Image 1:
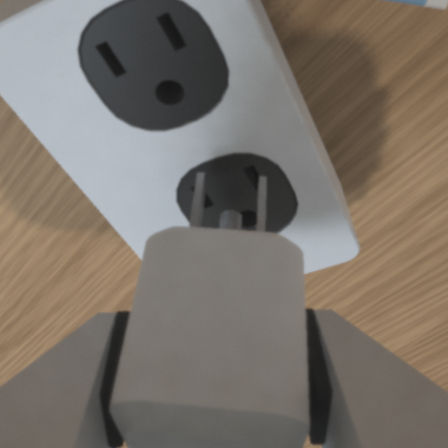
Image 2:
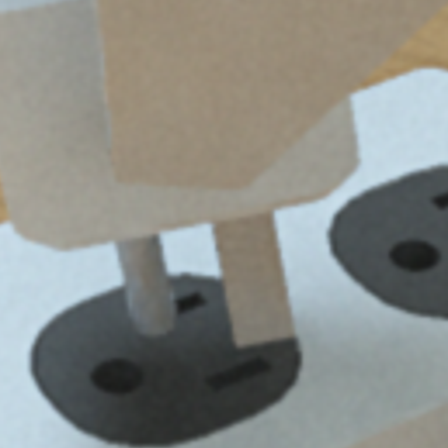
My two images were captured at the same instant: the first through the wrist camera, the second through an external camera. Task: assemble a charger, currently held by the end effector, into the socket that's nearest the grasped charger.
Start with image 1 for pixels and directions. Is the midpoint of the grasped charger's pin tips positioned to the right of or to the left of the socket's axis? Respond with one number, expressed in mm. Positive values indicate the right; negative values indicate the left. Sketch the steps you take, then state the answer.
Tip at (231, 198), socket at (237, 202)
Gap along the axis ≈ 4.0 mm
Pushed straight in, it lands at (230, 186)
Its miss has a component of 5.6 px to the left
Scale that way ≈ 4.44 px/mm
Offset = 5.6 / 4.44 = 1.3 mm
Answer: -1.3
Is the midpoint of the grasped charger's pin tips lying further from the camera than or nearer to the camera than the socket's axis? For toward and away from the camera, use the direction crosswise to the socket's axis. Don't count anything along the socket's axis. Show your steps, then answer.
Image 1: tip at (231, 198), socket at (237, 202)
Image 2: tip at (210, 315), socket at (165, 357)
Let g be the gap along the axis, d the offset away from image 1's camera, and s the offset to the right in image 1
s ≈ -1.3 mm
In image 1 it looks -0.9 mm out along the axis: 0.69 g + 0.72 d + 0.01 s = -0.9
In image 2 it looks 4.9 mm across the axis (right is positive): -0.99 d + 0.16 s = 4.9
Solving: g = 4.1 mm, d = -5.2 mm
Answer: Nearer
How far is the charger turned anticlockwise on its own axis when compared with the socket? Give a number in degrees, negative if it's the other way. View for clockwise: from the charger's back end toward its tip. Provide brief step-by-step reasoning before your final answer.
Across its tip, its midline runs from (198, 196) to (264, 200)
Matched to the socket, that would run from (202, 205) to (262, 191)
So it's rolled about 25° clockwise
Answer: -25
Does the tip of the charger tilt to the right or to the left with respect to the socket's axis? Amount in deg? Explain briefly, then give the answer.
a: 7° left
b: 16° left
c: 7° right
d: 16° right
Tip at (231, 198)
30 mm back along its center line: (219, 333)
If it were straight, that would be at (238, 320)
The difference has a component of 19.7 px to the left
At about 5.8 px/mm, that's 19.7 / 5.8 = 3.4 mm
Its back end leans asin(3.4 / 30) = 7° that way, so its tip points to the right
Answer: c
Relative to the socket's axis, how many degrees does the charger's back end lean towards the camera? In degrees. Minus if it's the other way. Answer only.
-8
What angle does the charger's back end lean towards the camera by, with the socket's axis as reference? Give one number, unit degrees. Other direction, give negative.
-8
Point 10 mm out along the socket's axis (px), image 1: (239, 235)
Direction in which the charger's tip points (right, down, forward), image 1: [0.10, -0.71, 0.70]
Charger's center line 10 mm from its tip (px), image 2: (195, 238)
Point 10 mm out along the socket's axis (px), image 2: (163, 285)
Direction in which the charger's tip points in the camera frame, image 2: [0.19, 0.84, 0.50]
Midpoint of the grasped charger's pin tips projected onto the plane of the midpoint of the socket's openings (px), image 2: (210, 343)
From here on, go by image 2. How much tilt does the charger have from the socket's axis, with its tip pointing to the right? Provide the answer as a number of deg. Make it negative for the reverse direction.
9
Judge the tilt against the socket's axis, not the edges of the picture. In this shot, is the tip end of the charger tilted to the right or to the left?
It's tilted to the right.
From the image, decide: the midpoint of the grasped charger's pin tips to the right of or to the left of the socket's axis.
Right
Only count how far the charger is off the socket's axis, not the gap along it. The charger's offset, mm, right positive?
4.9 mm
